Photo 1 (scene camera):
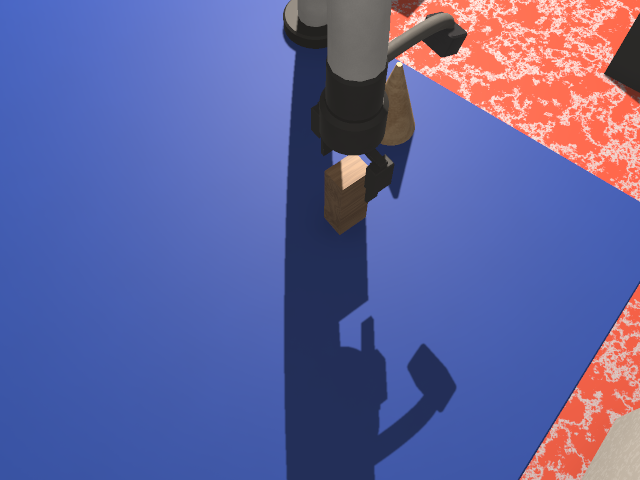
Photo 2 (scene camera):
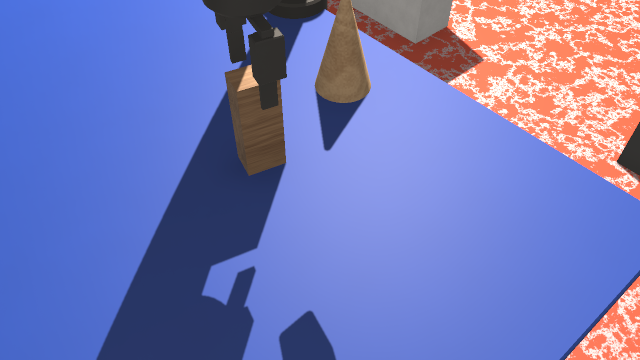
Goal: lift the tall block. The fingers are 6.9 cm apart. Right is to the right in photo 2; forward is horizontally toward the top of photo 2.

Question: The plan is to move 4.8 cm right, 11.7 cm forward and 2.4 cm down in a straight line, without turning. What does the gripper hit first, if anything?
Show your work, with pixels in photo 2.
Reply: Path of the gripper's tip: [253, 82] to [310, 32]
Height above the table: 9.7 cm to 7.3 cm
After 3.3 cm, a finger hits the tall block at [280, 90].
Answer: The tall block
